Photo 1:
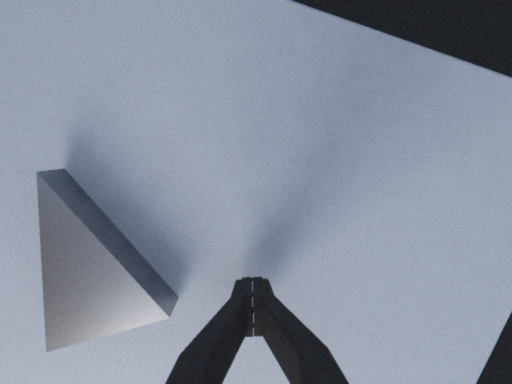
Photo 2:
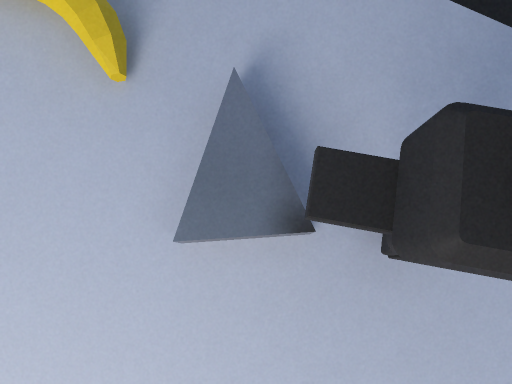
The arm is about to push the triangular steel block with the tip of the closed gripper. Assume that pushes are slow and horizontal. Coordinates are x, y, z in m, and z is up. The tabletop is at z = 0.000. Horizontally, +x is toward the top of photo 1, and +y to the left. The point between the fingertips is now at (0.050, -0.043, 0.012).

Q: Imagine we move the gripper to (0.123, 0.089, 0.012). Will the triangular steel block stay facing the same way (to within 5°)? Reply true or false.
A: false
